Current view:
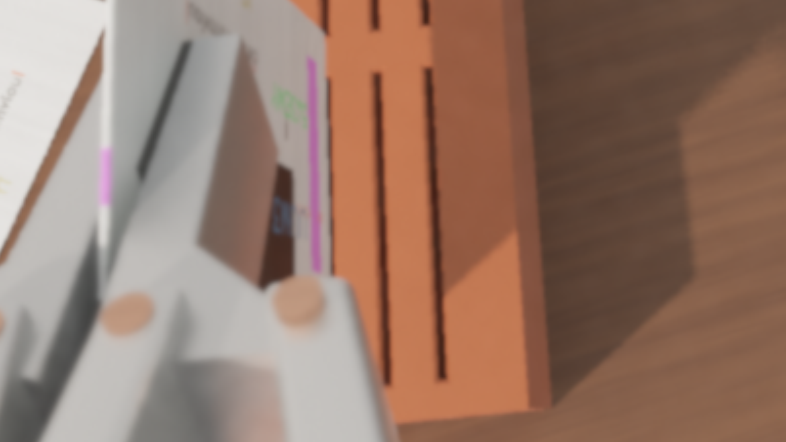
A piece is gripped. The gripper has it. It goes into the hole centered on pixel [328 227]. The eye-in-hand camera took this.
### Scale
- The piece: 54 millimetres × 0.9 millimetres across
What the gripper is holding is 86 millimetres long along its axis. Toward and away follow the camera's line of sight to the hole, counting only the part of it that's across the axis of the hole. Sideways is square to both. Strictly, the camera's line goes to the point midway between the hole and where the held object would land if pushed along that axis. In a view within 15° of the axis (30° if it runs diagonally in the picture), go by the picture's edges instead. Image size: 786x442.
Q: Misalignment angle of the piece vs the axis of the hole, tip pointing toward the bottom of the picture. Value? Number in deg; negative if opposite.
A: -1
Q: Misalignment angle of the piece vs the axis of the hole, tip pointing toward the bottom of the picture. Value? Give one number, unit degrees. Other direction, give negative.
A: -1
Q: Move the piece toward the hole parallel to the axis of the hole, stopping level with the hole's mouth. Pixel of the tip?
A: (356, 213)
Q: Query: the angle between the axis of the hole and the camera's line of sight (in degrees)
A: 16
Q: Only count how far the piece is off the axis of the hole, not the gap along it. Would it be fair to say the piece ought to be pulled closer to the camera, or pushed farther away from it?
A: pushed
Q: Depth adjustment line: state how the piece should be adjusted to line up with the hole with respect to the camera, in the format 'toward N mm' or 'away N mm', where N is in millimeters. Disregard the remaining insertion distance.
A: away 3.0 mm
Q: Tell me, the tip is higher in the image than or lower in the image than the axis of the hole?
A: Higher
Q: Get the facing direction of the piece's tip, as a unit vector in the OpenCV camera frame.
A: [0.05, 0.31, 0.95]
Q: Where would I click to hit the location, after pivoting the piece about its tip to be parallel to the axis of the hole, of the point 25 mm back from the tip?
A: (282, 170)
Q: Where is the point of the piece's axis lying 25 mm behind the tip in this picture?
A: (282, 174)
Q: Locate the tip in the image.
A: (326, 196)
